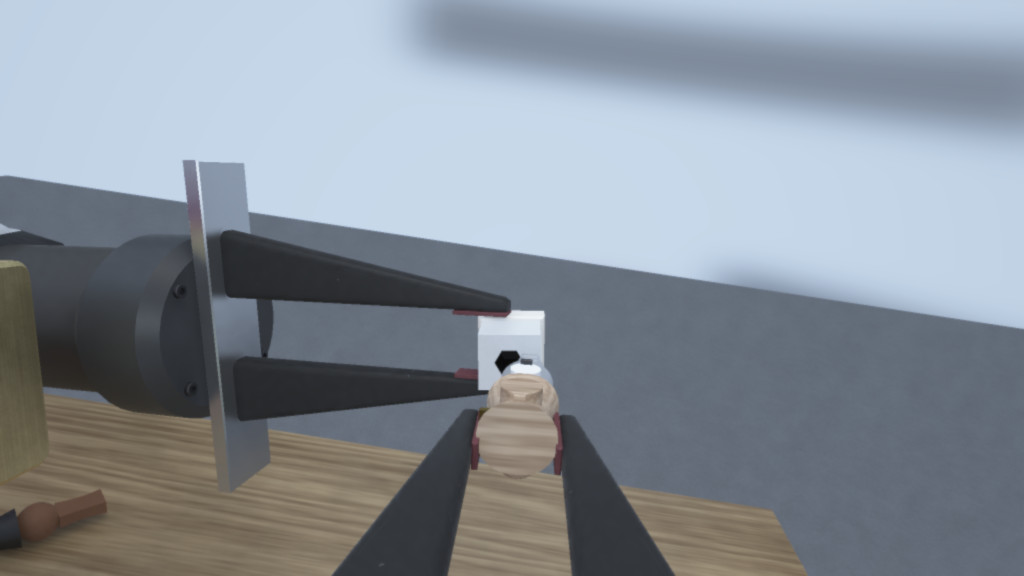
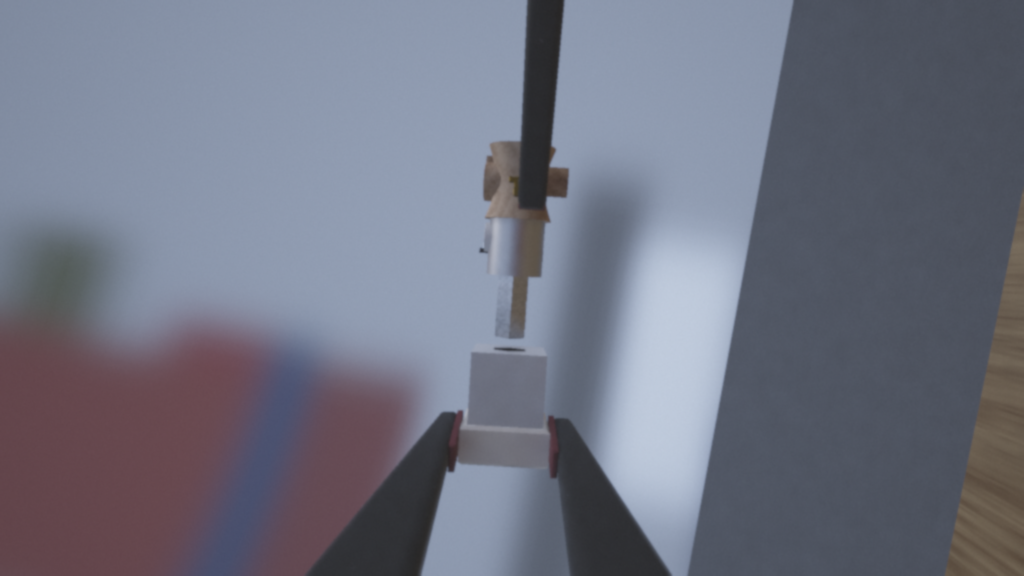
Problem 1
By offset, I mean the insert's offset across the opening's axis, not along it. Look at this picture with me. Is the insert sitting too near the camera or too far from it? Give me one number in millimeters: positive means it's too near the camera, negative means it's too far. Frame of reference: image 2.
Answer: -6 mm
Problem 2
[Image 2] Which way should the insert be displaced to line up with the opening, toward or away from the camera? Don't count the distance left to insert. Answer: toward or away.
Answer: toward
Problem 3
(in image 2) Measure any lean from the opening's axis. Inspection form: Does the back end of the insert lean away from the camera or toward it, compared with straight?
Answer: The back end leans 3° toward the camera.
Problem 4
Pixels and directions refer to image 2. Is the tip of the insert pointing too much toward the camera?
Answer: No
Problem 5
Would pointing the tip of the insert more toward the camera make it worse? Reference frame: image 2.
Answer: No
